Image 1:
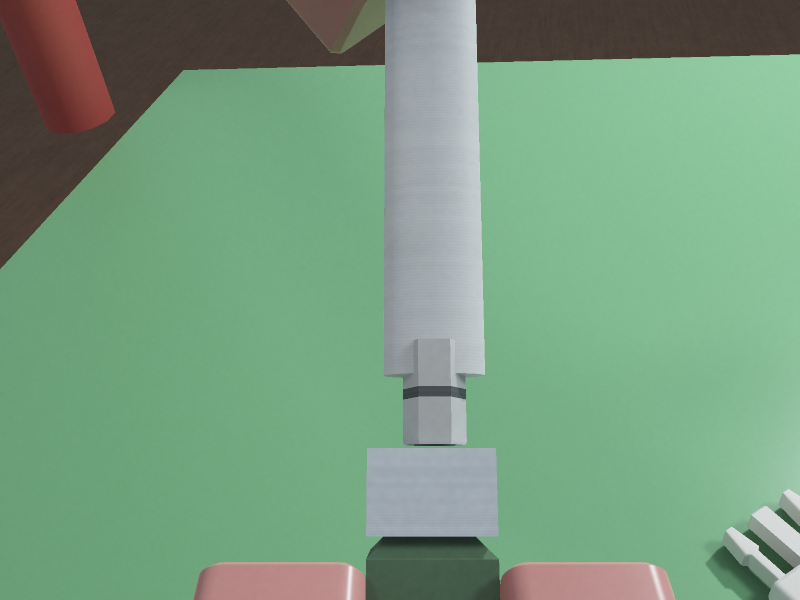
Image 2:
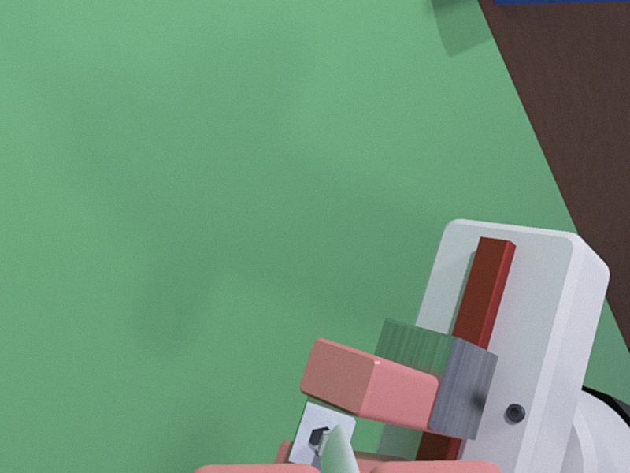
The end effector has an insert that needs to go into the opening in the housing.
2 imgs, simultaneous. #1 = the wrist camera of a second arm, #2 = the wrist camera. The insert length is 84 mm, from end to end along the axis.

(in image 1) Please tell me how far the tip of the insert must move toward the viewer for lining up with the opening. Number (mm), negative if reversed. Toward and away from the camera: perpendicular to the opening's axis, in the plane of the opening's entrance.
-2.0
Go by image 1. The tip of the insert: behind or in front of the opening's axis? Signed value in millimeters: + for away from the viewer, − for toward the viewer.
-2.0
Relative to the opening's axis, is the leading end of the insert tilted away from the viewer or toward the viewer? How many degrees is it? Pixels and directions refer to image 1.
0°
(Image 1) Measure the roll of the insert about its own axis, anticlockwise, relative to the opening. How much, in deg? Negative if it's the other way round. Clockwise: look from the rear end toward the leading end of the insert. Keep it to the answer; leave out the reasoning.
-2
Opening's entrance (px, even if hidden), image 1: [429, 450]
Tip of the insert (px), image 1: [434, 445]
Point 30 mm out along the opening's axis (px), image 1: [426, 149]
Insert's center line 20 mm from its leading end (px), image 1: [432, 233]
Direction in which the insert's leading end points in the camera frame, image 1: [0.00, 0.97, -0.23]
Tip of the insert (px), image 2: [332, 442]
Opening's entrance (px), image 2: [322, 441]
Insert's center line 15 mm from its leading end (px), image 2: [334, 457]
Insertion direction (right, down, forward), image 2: [0.00, 0.17, 0.99]
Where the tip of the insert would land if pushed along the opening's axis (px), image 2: [332, 442]
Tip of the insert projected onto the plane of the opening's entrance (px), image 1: [434, 449]
